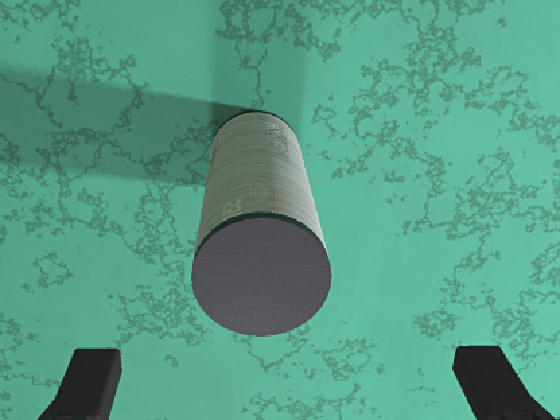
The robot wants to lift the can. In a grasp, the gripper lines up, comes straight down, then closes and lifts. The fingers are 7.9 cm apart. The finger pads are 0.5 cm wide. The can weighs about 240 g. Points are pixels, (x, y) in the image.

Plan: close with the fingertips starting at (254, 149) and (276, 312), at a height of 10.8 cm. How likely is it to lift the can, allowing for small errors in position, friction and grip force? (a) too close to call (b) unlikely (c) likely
c
